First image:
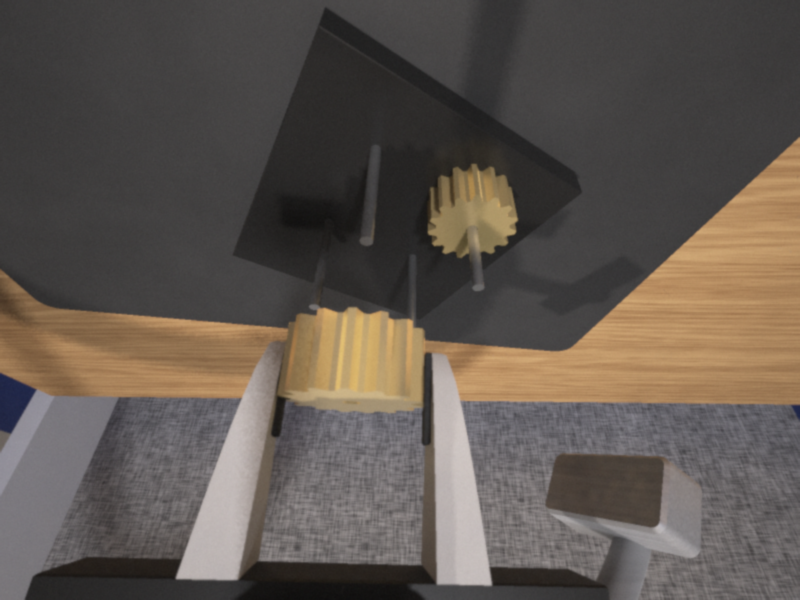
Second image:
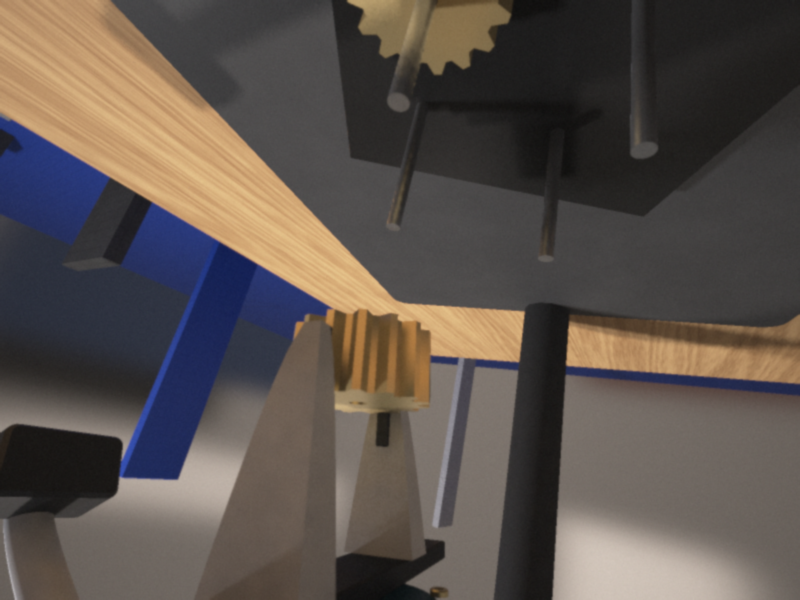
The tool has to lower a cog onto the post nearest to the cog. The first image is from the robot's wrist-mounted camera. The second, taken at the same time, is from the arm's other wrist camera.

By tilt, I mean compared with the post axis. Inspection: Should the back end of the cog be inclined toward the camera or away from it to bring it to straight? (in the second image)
The back end should be inclined 5° away from the camera.
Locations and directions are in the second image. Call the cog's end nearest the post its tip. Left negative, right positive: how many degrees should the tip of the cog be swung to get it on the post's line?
9°
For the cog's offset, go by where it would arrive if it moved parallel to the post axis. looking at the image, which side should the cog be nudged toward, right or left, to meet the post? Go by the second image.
right
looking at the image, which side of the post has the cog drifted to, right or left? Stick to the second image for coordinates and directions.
left
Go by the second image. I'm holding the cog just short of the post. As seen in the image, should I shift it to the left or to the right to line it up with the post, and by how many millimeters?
To the right, 0.7 mm
